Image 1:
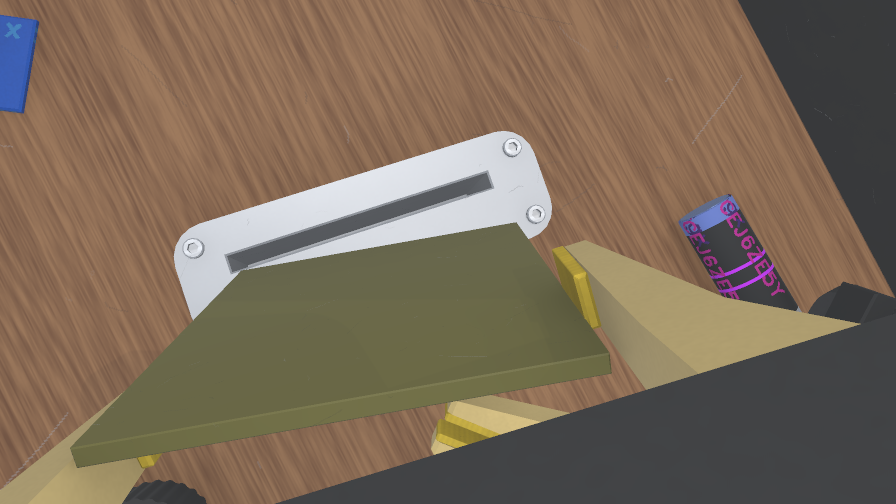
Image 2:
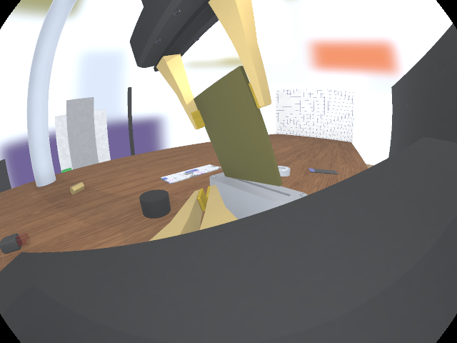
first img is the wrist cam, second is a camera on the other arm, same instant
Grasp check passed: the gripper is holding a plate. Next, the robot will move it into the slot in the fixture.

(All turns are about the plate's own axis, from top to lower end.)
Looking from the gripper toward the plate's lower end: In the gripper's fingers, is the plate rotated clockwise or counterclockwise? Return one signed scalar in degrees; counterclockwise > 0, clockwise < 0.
-8
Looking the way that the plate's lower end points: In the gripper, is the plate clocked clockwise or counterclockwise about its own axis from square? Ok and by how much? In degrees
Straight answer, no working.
8° clockwise
